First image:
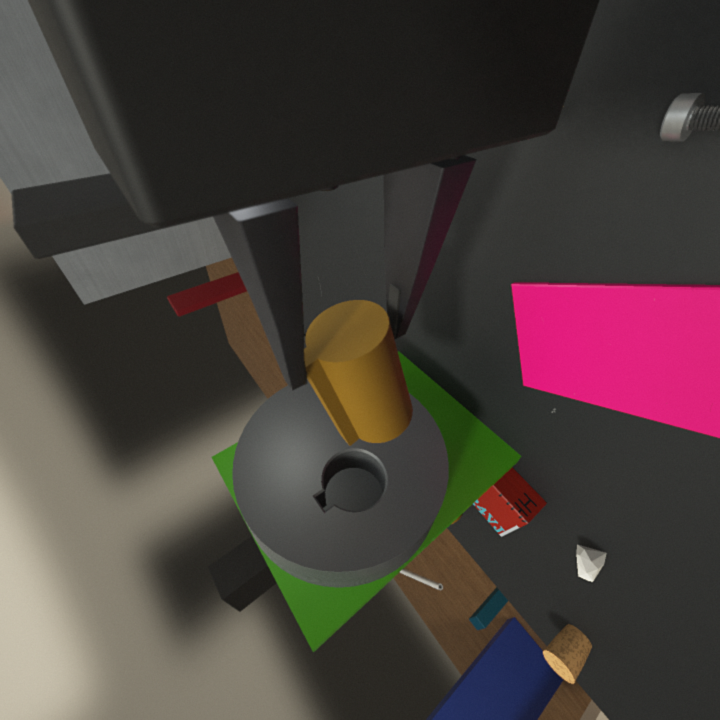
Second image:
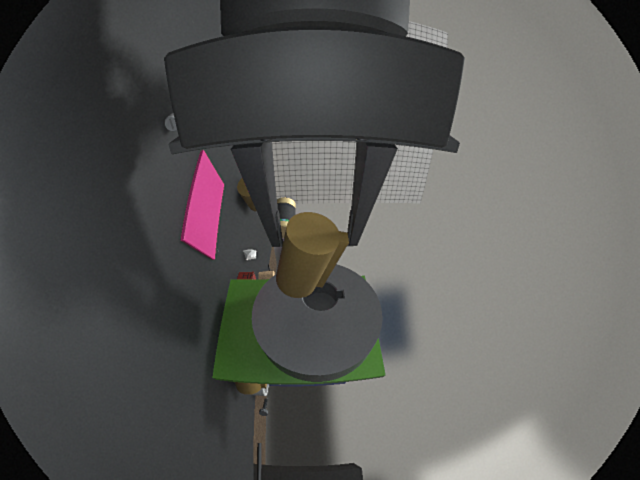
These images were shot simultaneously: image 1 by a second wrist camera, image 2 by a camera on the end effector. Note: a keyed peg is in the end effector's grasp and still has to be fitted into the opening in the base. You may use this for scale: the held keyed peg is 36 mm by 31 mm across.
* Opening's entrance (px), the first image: [354, 478]
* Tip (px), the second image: [296, 279]
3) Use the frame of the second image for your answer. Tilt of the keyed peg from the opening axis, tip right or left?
Left
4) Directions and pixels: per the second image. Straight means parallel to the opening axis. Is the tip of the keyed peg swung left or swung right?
It's swung left.
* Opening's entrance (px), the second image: [320, 294]
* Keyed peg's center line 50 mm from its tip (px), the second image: [311, 238]
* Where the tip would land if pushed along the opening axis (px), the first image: [375, 448]
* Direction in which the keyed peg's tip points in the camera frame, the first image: [0.26, 0.66, 0.71]
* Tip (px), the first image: [379, 412]
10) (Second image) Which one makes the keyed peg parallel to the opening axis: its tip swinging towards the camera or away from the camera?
Towards
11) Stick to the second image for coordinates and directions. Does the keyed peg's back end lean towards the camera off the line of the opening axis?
Yes
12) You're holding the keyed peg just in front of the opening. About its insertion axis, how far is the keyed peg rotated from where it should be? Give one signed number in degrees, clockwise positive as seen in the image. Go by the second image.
+2°
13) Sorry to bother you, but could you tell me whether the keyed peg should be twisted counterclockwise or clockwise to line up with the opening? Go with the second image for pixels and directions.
Counterclockwise
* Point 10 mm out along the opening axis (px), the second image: [320, 288]
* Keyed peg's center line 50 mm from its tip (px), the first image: [350, 340]
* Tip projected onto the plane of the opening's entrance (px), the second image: [298, 301]
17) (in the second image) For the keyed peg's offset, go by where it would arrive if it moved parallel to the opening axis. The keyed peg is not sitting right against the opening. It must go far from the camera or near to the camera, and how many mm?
Far from the camera, by 6 mm.
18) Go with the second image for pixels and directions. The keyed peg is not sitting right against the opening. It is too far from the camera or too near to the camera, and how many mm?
Too near to the camera, by 6 mm.
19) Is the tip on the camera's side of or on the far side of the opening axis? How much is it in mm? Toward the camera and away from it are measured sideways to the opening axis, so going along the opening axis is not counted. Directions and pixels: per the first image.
Far side, 18 mm
